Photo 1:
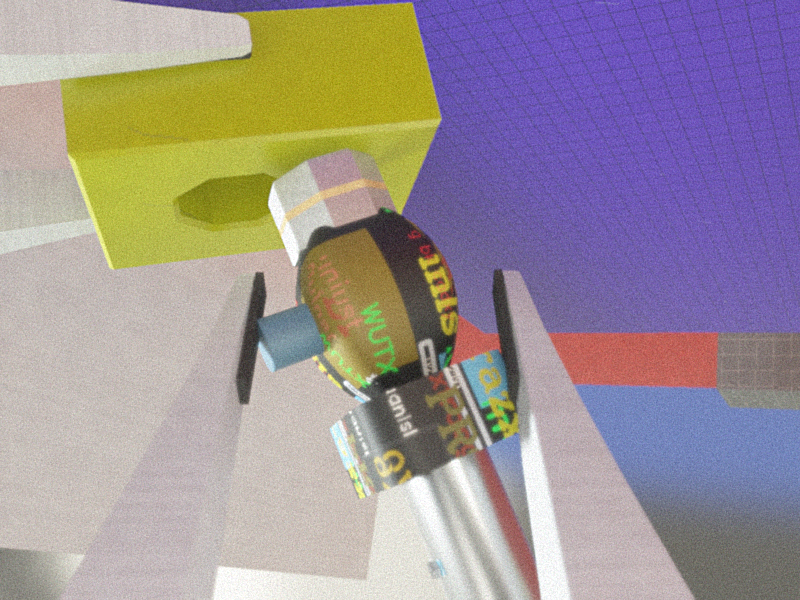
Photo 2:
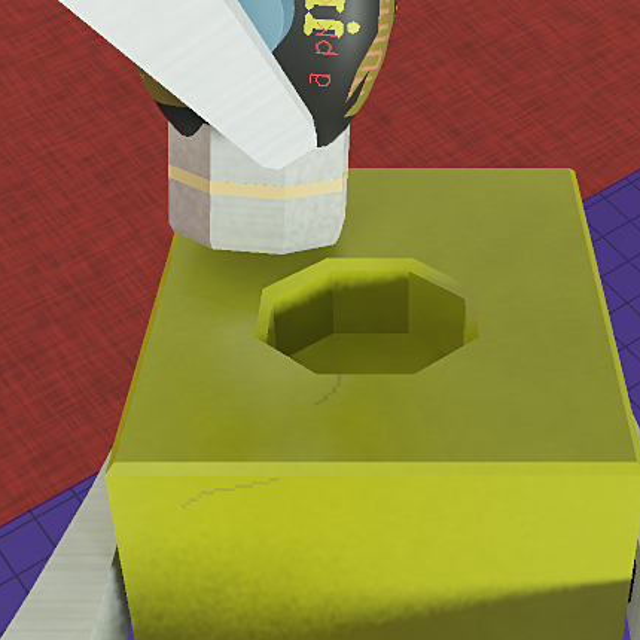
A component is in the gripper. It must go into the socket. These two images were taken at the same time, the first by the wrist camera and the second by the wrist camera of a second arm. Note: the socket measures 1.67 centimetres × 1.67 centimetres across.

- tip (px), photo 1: (318, 176)
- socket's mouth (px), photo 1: (236, 204)
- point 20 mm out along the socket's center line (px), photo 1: (257, 330)
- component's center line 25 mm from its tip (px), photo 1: (387, 338)
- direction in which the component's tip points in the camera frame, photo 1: [-0.39, -0.90, 0.17]
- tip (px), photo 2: (258, 228)
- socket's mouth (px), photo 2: (367, 312)
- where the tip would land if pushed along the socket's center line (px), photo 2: (260, 246)
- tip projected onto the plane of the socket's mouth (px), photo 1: (316, 164)
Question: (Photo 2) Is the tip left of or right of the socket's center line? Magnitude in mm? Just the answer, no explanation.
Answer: 9 mm left
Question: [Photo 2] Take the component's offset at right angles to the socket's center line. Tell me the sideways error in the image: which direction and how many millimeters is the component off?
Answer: Left, 9 mm
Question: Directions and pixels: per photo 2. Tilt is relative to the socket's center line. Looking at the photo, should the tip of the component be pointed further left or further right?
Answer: It should be pointed further right.
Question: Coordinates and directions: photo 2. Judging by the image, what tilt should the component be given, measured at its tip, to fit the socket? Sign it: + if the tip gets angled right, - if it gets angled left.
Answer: 5°
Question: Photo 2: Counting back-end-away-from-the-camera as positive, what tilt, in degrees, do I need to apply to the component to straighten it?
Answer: -12 degrees
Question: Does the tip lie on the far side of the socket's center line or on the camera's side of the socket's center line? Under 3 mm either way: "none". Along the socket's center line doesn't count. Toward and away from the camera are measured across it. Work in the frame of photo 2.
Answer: far side
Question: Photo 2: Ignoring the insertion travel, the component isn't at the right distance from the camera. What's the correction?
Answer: Bring it closer to the camera.
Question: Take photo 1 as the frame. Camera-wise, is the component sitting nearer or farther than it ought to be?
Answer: nearer
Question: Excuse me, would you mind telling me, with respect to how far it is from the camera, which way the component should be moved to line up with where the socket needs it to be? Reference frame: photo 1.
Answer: Farther from the camera
